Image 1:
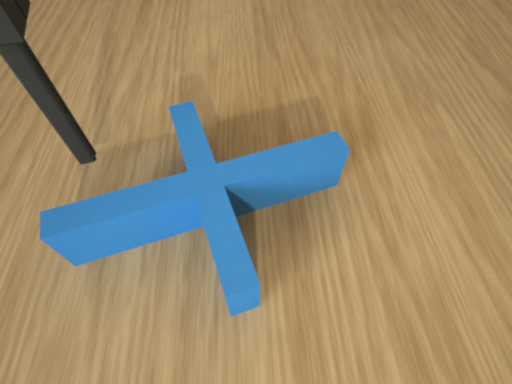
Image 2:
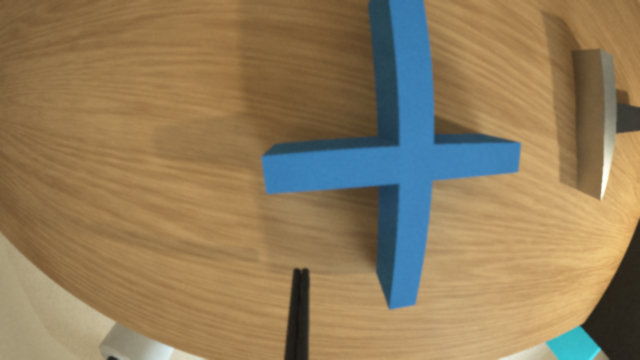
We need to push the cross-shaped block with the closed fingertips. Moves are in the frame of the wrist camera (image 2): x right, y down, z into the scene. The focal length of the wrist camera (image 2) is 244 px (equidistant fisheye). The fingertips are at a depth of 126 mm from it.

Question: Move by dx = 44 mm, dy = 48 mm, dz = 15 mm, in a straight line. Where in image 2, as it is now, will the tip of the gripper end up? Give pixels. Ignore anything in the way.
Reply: (370, 327)

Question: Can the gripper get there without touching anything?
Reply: Yes
